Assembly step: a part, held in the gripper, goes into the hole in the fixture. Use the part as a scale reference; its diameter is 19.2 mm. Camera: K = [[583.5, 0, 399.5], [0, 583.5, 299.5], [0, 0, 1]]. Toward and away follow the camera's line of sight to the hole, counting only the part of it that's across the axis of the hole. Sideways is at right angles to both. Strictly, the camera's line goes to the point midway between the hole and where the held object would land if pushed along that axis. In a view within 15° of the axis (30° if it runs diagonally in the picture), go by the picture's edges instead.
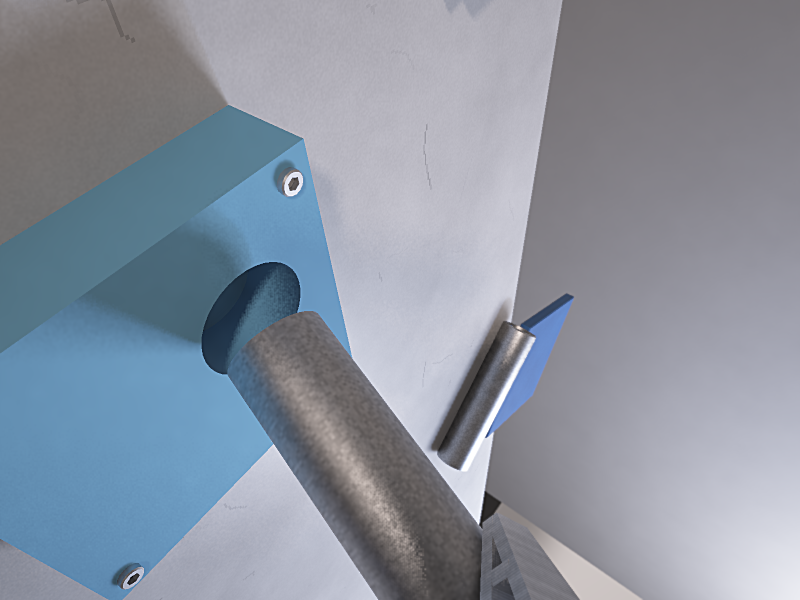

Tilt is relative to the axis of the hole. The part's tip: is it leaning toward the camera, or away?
toward
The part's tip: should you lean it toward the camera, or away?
away
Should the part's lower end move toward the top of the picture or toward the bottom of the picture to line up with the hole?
up
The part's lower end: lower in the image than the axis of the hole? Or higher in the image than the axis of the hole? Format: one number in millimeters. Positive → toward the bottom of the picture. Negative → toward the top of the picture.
2
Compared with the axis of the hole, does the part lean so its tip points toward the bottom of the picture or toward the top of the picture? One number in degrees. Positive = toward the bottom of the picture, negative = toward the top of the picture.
-18.2
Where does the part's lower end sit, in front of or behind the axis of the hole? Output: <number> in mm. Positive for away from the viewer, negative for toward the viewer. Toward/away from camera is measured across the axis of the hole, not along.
-3
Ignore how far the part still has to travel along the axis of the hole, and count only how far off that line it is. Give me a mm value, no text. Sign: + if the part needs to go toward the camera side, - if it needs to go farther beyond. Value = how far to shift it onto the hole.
-3
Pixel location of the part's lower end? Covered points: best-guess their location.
(275, 346)
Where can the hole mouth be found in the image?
(254, 319)
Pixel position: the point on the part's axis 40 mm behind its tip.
(412, 537)
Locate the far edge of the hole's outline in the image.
(283, 339)
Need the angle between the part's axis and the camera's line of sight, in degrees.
69.3°
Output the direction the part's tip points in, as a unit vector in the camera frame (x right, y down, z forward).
[-0.61, -0.74, 0.29]
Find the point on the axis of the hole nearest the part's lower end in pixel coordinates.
(289, 343)
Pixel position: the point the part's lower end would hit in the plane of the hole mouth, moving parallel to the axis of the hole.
(240, 321)
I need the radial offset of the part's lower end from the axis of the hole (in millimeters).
4 mm
